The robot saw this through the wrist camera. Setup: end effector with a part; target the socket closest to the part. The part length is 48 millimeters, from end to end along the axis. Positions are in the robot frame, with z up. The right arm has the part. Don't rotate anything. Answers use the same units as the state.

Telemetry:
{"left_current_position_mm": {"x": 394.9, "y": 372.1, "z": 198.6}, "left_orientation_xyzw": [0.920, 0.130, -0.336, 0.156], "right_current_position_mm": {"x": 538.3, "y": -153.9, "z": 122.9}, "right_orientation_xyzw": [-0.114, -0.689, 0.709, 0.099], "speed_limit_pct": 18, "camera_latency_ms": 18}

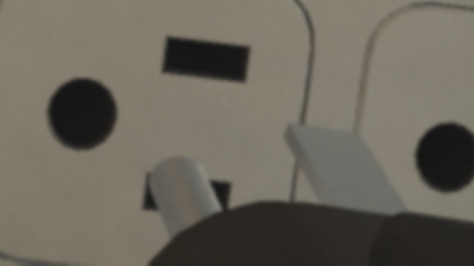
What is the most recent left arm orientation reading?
[0.920, 0.130, -0.336, 0.156]
